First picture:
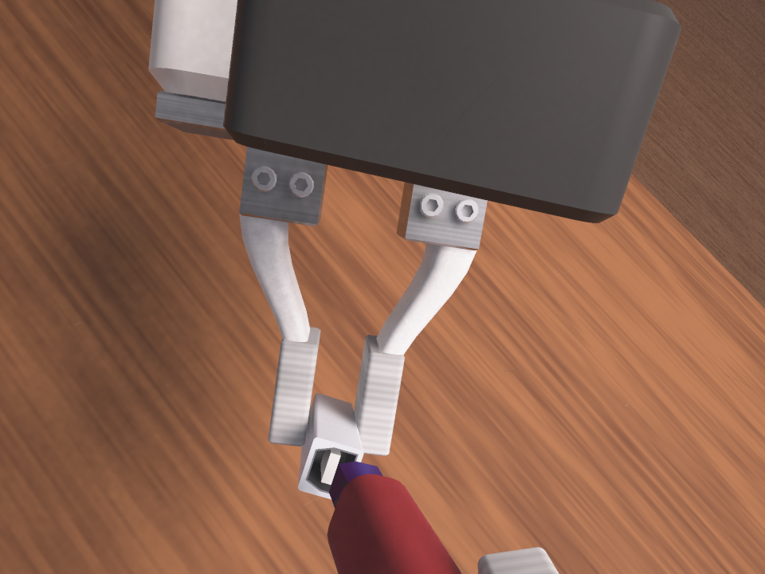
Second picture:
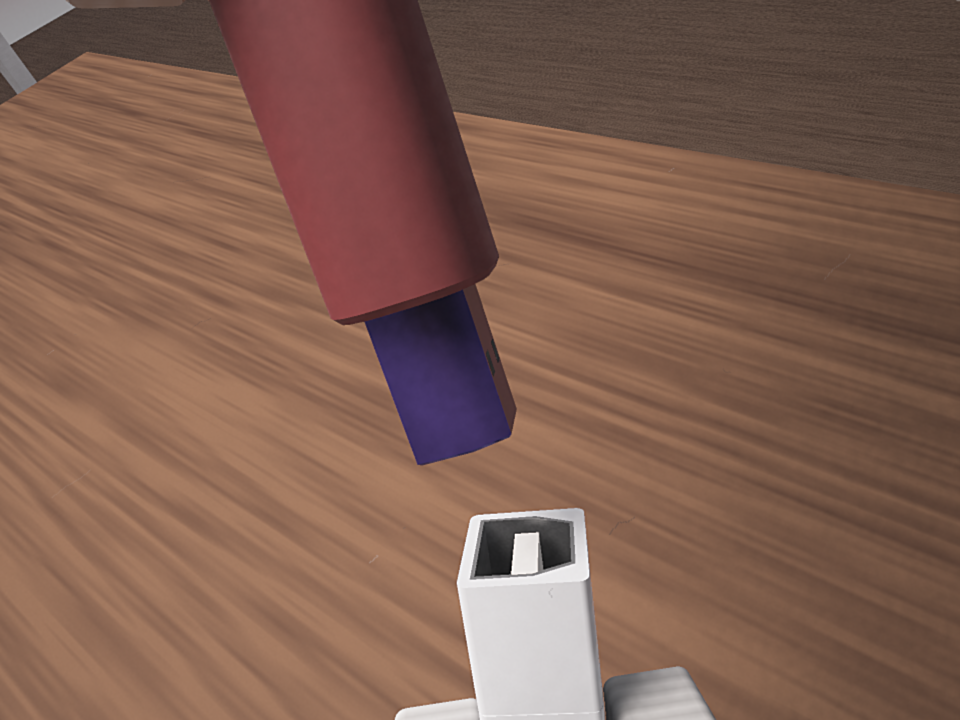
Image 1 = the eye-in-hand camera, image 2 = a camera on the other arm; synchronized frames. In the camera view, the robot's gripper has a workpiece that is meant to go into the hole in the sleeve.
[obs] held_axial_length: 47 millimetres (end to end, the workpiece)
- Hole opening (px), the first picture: (331, 470)
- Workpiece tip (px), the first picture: (351, 481)
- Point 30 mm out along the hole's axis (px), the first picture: (335, 542)
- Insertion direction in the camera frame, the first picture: [-0.11, -0.04, 0.99]
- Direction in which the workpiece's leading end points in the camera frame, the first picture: [-0.27, -0.14, 0.95]
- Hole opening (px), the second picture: (524, 544)
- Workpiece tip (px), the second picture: (471, 435)
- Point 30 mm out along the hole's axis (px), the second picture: (478, 201)
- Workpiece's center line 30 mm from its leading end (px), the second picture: (336, 48)
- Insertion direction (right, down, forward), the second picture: [0.14, 0.95, 0.29]
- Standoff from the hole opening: 12.3 mm
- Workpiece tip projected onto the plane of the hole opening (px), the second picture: (491, 568)
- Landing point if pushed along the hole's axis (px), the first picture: (348, 458)
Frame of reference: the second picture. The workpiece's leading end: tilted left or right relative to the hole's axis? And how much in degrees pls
Right, 10°
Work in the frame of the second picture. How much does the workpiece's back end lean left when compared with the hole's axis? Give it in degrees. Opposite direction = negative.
+10
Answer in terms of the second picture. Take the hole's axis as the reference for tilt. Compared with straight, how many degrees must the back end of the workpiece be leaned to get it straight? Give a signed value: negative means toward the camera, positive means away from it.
-4°
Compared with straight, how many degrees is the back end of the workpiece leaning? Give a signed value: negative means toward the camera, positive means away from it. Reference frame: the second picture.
+4°
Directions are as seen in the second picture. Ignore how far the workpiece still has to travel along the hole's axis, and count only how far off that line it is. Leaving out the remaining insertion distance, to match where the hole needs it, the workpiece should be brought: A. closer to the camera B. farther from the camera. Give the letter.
B
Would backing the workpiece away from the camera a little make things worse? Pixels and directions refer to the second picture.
No
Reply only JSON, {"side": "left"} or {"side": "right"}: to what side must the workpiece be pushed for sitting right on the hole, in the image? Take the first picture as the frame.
{"side": "left"}
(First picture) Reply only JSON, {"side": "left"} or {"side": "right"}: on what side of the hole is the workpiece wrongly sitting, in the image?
{"side": "right"}
